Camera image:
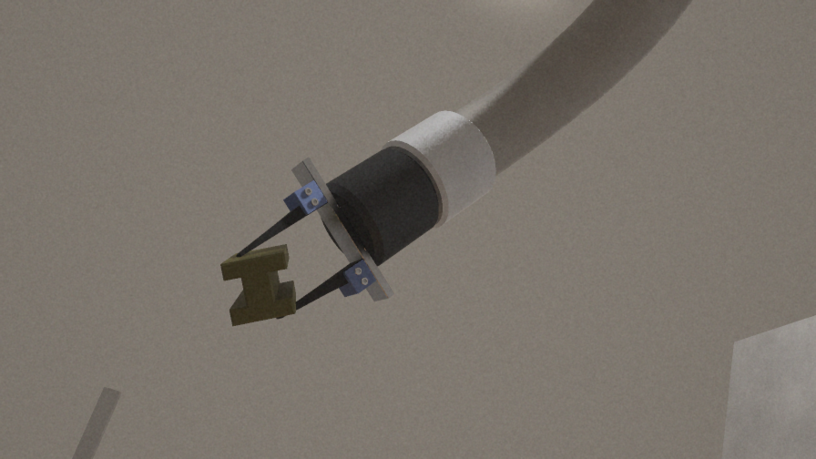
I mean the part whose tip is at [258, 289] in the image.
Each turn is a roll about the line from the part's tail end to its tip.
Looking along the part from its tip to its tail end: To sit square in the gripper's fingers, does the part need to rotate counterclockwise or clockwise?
Counterclockwise

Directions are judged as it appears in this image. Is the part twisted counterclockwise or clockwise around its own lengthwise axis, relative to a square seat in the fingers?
Clockwise

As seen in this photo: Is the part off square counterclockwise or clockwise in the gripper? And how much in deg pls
Clockwise, 21 deg
